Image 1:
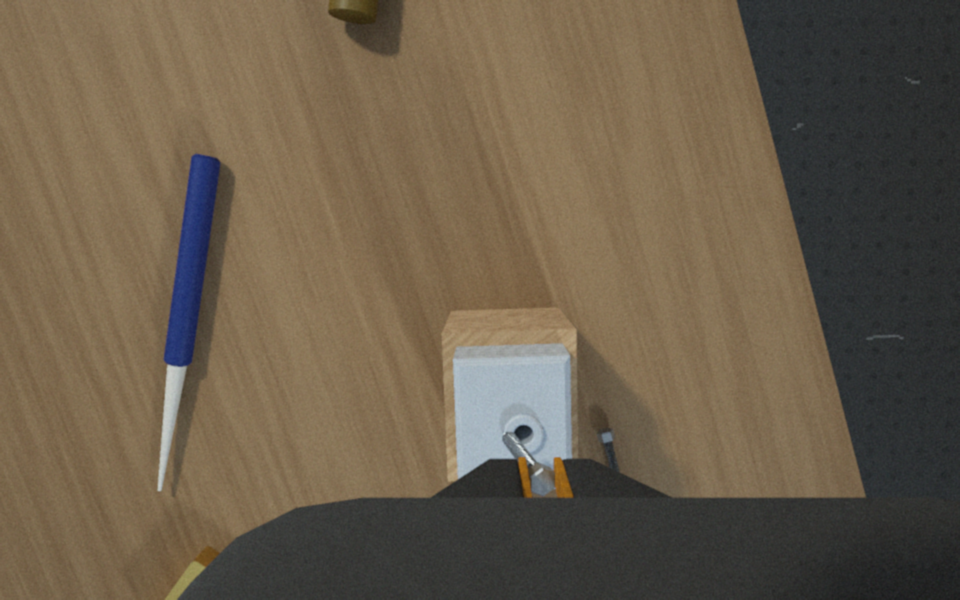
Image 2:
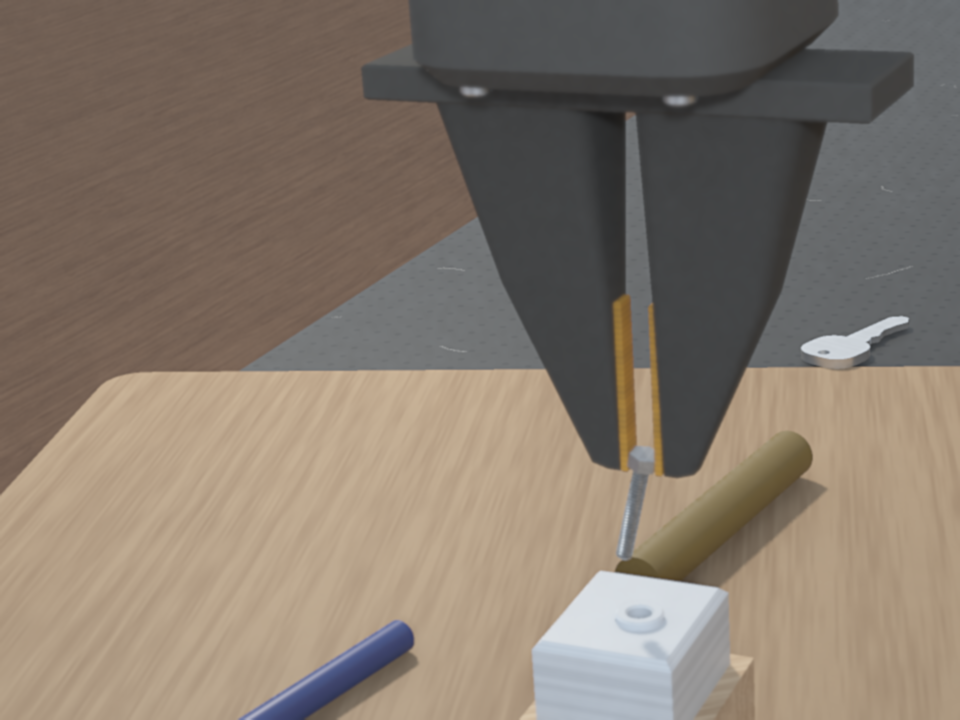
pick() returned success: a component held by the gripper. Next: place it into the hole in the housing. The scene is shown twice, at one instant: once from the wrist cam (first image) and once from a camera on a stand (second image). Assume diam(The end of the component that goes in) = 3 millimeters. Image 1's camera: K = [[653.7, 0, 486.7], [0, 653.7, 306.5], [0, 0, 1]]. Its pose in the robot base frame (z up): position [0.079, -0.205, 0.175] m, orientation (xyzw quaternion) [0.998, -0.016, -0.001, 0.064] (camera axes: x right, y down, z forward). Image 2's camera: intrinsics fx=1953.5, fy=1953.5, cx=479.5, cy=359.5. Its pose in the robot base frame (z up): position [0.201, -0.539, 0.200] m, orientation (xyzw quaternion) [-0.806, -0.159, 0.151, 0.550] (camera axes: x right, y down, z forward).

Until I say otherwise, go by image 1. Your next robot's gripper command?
Tilt the component's tail end 13.8° left and 4.8° closer to the camera, pivoting on its tip. Shift the component 3 mm right and 3 mm farther from the camera. Then push it straight in.
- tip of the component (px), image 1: (508, 437)
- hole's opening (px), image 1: (523, 435)
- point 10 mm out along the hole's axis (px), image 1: (526, 450)
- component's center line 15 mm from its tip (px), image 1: (531, 467)
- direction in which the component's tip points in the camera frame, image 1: [-0.25, -0.17, 0.95]
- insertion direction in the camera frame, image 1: [0.00, -0.13, 0.99]
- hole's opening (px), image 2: (639, 611)
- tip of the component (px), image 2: (623, 555)
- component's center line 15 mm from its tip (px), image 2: (638, 485)
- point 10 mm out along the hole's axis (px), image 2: (637, 561)
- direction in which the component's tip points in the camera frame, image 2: [-0.13, 0.86, 0.49]
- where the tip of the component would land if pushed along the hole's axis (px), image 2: (626, 602)
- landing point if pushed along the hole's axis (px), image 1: (507, 424)
